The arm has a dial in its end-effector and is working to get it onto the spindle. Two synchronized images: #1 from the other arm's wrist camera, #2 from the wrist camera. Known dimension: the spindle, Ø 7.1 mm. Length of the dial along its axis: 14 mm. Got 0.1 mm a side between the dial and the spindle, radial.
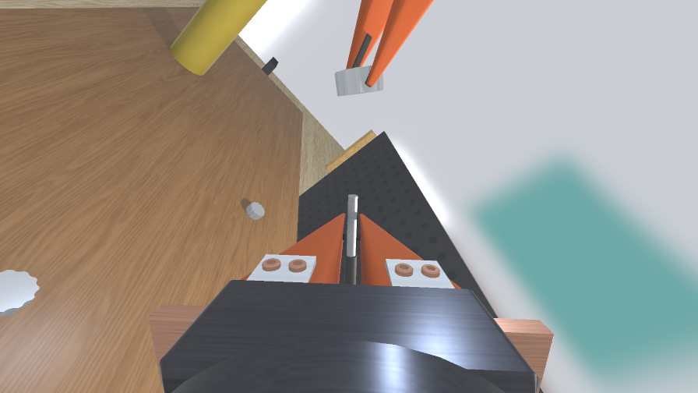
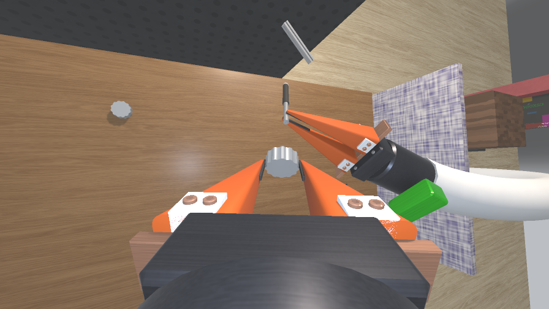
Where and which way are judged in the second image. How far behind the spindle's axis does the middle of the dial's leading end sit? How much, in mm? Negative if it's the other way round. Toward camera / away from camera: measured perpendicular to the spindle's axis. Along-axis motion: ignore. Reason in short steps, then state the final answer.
The second image: leading end at (282, 156), spindle at (286, 122)
The first image: leading end at (360, 93), spindle at (353, 195)
Let g be the gap along the axis, d the offset away from the second image's camera, and s the offset to the right in the second image
s ≈ -4.3 mm
In the second image it looks 32.8 mm out along the axis: 0.53 g + 0.85 d + 0.01 s = 32.8
In the first image it looks 68.9 mm out along the axis: 0.96 g - 0.13 d - 0.26 s = 68.9
Solving: g = 69.9 mm, d = -5.0 mm
Answer: -5.0
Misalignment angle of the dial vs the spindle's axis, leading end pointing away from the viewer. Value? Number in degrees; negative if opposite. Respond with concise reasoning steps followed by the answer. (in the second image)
Leading end at (282, 156)
10 mm back along its center line: (281, 165)
If it were straight, that would be at (282, 164)
The difference has a component of 1.3 px away from the viewer
At about 0.77 px/mm, that's 1.3 / 0.77 = 1.7 mm
Its back end leans asin(1.7 / 10) = 10° that way, so its leading end points toward the viewer
Answer: -10
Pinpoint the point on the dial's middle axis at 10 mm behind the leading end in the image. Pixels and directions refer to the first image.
(358, 76)
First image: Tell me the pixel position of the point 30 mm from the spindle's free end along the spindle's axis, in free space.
(354, 154)
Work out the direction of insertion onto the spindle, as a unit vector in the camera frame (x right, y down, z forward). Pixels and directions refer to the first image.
[-0.03, 0.96, 0.29]
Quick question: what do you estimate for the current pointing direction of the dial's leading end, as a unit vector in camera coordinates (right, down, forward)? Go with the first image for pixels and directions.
[0.12, 0.93, 0.36]
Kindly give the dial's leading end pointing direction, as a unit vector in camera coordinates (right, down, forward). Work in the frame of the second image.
[0.04, -0.78, 0.63]
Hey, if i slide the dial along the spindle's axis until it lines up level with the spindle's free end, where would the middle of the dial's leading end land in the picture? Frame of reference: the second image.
(282, 118)
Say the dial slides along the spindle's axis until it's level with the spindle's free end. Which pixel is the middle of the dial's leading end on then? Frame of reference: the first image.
(356, 193)
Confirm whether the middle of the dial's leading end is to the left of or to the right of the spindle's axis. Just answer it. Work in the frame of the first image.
right
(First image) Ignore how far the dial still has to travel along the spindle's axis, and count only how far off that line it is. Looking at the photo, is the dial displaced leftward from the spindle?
No
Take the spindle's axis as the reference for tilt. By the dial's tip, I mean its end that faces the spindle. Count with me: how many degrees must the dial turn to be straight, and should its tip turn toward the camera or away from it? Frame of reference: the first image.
4 degrees, toward the camera.
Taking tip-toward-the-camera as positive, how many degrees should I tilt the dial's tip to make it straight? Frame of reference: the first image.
4 degrees
